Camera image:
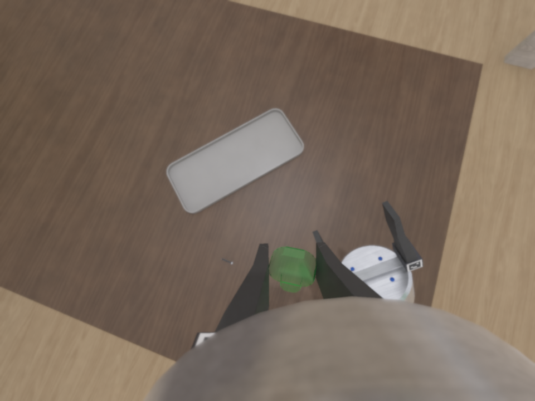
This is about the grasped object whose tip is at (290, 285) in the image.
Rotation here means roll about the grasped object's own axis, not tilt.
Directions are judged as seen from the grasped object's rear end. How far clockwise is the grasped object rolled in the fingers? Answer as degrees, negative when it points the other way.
14.4
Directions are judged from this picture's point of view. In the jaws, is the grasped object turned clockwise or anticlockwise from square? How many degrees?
clockwise, 14.4°
